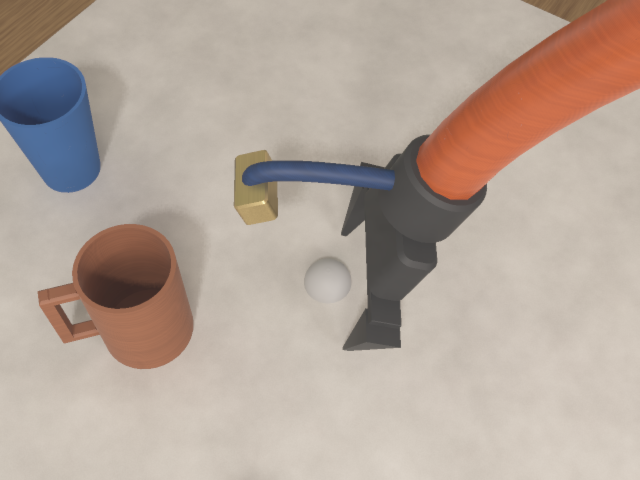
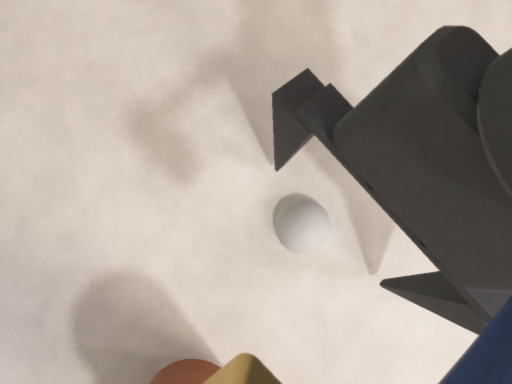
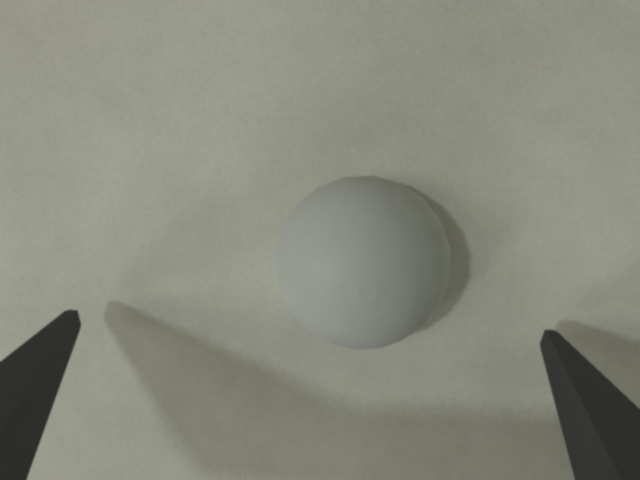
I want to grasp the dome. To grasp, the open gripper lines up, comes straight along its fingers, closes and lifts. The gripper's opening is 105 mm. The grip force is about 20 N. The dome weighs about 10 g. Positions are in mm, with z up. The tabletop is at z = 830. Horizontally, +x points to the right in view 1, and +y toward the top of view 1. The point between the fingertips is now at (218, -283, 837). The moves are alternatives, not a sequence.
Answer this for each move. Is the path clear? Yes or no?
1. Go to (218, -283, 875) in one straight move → Yes
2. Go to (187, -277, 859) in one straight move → Yes
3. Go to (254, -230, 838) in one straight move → Yes
